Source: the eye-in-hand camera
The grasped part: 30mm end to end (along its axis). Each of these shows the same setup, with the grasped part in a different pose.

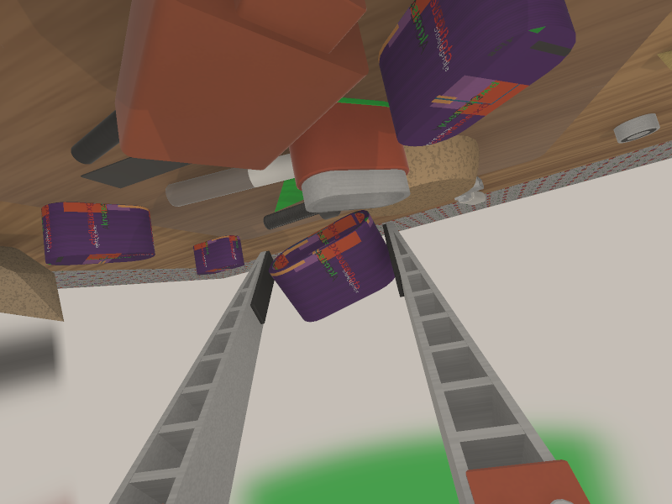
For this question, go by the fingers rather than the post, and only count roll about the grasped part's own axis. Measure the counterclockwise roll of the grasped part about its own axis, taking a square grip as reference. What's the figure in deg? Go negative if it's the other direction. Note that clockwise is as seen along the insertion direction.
-4.2

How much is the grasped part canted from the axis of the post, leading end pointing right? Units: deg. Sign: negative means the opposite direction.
-18.3

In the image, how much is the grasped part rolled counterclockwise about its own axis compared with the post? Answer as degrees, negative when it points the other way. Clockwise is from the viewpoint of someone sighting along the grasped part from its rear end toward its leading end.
34.1

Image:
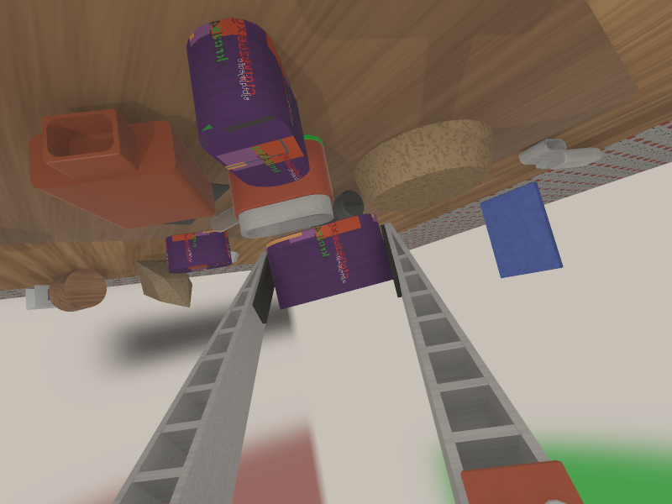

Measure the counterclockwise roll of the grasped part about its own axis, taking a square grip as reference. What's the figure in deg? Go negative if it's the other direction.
-2.1

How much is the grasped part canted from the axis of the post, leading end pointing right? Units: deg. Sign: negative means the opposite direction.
-3.8

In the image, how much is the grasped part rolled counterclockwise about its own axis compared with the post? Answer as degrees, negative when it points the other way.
-0.4

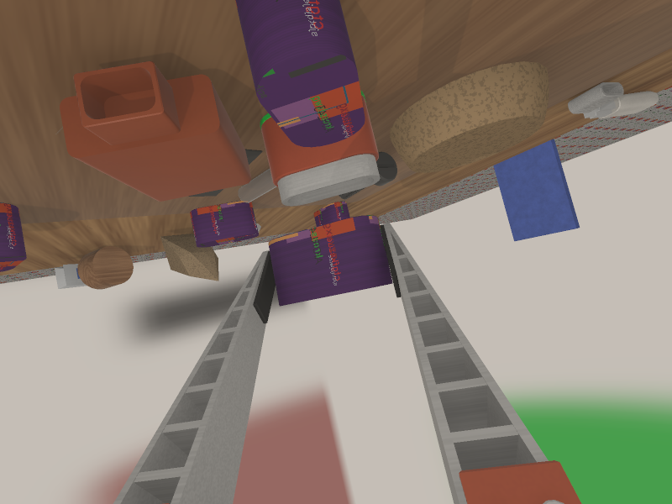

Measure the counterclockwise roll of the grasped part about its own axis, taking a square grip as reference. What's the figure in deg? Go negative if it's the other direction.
9.3

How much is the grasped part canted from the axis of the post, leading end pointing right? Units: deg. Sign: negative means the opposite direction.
1.7

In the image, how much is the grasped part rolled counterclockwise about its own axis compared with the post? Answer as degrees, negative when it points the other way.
8.1
